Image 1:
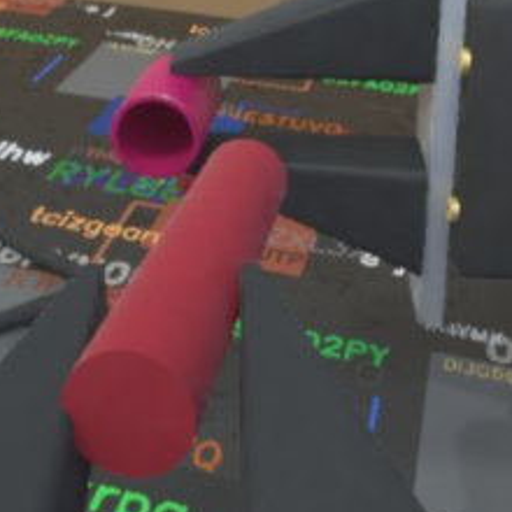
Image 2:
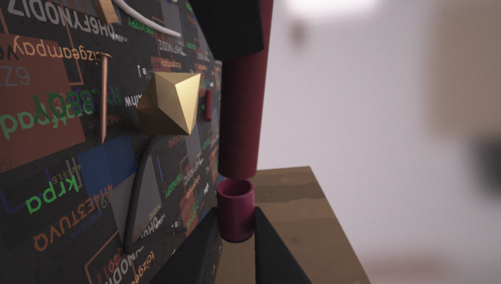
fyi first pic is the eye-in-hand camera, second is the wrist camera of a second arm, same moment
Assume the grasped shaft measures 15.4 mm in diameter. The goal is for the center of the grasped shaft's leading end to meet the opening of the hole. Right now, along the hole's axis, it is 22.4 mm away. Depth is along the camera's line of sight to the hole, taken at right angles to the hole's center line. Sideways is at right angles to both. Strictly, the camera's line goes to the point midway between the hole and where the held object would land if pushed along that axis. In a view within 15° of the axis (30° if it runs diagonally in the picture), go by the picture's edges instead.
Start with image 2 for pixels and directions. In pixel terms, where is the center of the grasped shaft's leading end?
(237, 170)
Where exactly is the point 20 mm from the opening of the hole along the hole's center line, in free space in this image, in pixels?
(233, 151)
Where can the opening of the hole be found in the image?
(235, 186)
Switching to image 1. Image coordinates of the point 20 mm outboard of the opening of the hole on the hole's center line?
(131, 179)
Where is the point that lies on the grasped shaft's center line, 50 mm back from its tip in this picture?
(179, 310)
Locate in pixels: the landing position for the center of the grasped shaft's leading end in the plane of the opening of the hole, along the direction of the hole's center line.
(260, 131)
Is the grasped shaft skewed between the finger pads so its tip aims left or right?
Right
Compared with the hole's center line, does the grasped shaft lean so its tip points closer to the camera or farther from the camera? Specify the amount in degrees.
Farther, 4°
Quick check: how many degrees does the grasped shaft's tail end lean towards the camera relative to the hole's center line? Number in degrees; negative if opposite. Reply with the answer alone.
4
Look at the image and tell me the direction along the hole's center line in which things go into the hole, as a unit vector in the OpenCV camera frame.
[0.13, -0.27, 0.95]
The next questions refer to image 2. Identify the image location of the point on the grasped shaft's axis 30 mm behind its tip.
(242, 93)
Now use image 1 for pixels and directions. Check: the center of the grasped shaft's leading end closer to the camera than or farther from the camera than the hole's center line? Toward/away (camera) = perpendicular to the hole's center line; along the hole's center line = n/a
Closer
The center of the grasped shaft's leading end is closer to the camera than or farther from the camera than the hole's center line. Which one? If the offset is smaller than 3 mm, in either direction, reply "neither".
Closer
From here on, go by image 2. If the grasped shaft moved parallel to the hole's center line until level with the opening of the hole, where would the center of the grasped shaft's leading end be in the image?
(238, 215)
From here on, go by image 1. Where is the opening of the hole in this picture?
(155, 137)
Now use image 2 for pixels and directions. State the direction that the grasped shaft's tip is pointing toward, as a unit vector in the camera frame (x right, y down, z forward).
[-0.08, 0.94, 0.34]
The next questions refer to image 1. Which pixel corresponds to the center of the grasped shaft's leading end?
(245, 179)
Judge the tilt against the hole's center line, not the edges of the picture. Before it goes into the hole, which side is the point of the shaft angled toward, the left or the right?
It's angled toward the right.
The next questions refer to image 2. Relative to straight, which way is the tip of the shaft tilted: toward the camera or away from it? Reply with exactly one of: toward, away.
toward
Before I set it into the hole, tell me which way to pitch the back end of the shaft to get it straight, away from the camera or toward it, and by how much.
Toward the camera by 2°
